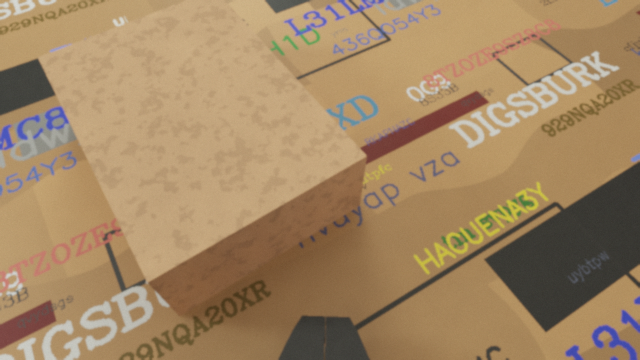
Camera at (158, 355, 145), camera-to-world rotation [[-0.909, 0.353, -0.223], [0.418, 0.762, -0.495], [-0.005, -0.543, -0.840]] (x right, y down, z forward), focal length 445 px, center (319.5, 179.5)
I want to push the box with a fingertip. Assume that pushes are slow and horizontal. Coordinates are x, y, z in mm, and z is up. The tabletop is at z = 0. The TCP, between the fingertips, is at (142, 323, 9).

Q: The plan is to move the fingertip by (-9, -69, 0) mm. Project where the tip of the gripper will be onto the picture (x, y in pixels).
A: (270, 149)

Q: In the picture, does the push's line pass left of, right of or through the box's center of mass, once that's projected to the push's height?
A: Right of it

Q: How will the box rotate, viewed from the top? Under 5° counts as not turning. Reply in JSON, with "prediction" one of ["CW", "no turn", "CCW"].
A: {"prediction": "CCW"}
